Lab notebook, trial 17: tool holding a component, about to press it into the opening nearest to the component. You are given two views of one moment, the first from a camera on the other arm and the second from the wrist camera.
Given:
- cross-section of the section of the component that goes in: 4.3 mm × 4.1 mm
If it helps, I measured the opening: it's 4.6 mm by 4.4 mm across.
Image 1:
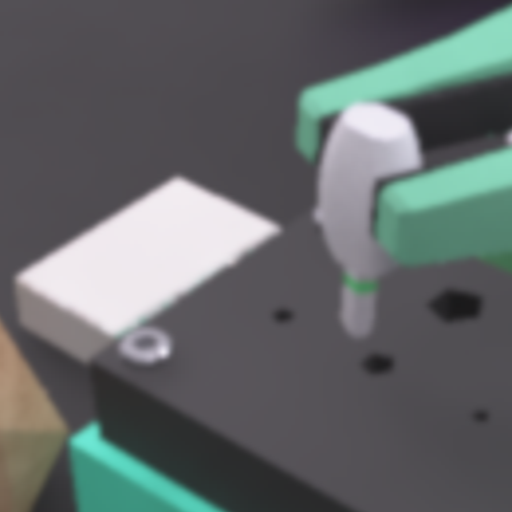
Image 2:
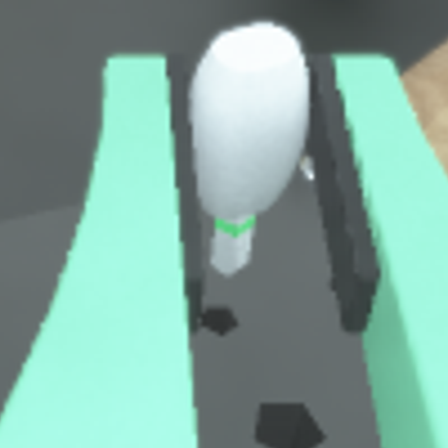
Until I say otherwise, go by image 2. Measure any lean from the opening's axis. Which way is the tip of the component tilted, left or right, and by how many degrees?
Right, 3 degrees
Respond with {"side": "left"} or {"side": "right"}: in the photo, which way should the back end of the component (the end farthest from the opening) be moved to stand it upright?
{"side": "right"}
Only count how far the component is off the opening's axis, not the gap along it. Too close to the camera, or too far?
Too far.
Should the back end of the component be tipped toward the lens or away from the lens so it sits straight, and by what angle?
Away from the lens, 5°
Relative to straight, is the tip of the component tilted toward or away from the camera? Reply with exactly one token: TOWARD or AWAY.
AWAY
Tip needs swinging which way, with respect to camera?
Toward the camera.
